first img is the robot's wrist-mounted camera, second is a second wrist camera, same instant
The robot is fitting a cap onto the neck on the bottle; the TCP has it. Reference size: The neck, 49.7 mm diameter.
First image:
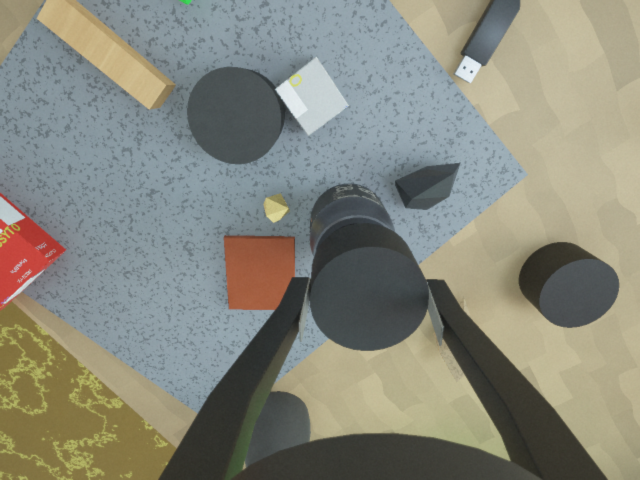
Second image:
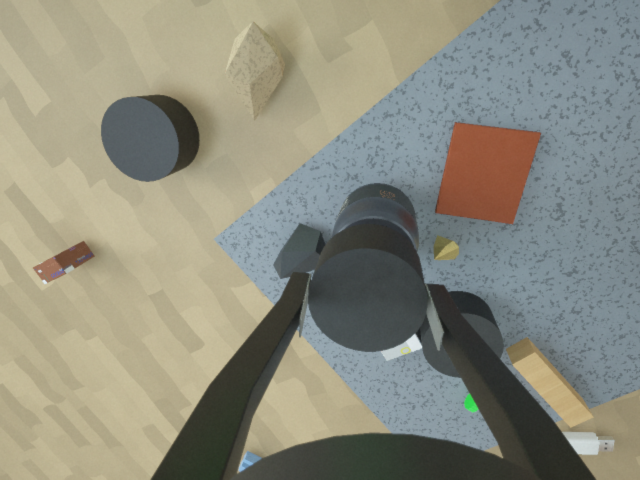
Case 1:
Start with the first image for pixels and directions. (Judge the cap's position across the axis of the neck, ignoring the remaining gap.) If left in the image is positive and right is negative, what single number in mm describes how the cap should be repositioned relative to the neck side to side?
+1.4 mm

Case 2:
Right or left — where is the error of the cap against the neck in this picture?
Right
